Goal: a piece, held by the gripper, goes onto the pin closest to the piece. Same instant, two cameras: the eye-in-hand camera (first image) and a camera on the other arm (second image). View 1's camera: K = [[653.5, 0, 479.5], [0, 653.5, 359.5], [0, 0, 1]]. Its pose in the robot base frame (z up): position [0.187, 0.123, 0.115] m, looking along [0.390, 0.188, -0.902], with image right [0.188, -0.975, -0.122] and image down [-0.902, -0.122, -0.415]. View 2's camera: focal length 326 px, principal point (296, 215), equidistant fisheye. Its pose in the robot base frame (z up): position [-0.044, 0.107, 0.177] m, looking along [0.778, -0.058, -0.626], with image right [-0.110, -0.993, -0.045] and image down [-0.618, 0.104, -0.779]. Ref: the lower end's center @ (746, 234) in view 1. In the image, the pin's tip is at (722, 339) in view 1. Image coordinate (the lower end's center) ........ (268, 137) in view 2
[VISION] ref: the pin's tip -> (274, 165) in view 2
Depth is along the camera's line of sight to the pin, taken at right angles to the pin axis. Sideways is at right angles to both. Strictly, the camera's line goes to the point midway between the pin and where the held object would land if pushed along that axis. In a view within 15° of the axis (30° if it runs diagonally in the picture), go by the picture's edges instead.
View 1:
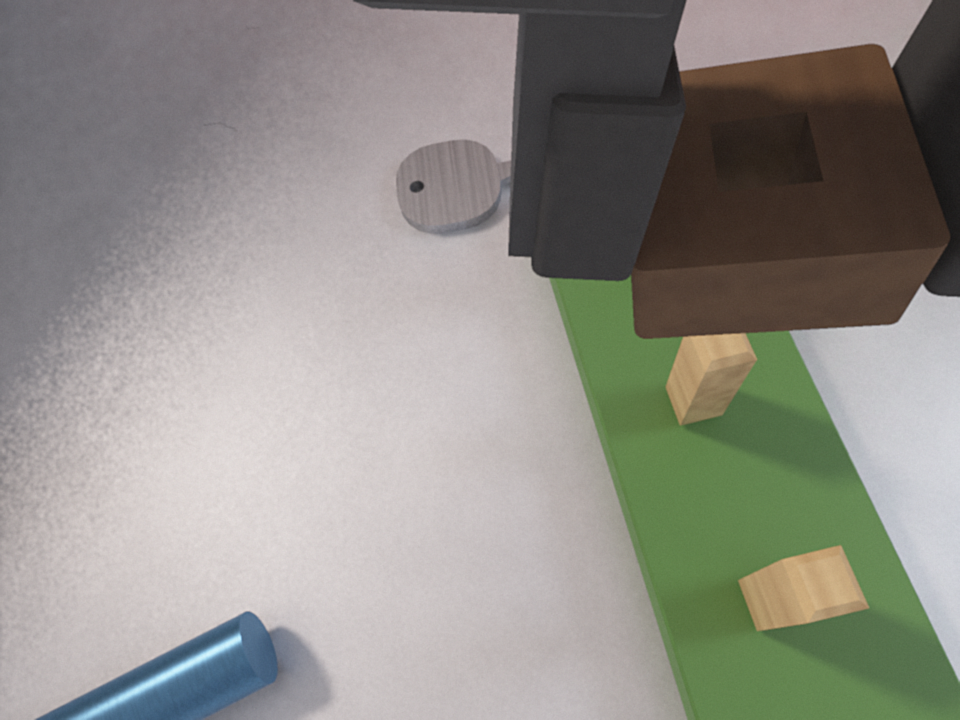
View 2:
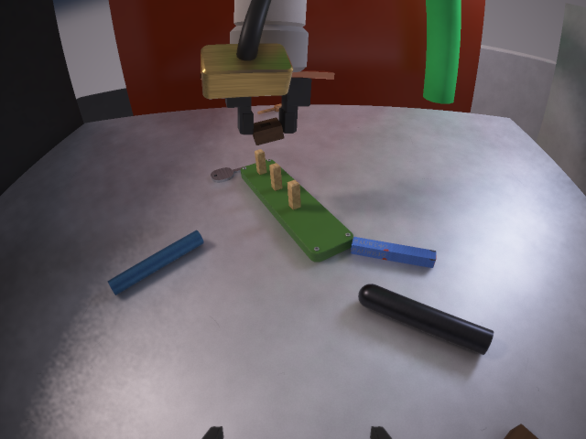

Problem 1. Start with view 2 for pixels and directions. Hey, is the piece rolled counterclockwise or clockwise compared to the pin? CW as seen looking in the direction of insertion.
Clockwise

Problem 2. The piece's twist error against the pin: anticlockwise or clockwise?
The twist error is clockwise.

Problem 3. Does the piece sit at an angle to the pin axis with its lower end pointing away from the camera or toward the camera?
Toward

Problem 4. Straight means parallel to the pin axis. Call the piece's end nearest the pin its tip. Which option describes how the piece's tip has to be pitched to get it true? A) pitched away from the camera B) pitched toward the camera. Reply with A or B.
A

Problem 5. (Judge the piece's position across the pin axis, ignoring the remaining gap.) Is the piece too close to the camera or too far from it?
Too close

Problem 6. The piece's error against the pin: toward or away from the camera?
Toward

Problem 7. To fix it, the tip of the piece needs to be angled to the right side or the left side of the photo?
It needs to be angled to the left side.

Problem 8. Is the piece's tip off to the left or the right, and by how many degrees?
The right, 6°
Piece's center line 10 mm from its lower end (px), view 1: (759, 172)
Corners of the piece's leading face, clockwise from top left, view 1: (624, 163), (849, 137), (903, 325), (634, 341)
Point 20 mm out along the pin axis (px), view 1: (755, 272)
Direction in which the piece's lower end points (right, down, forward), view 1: [0.22, 0.47, 0.85]
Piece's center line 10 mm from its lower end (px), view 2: (266, 127)
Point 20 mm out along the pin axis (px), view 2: (273, 147)
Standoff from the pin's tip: 32.2 mm
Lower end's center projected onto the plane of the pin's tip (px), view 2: (271, 166)
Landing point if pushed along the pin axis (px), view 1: (697, 353)
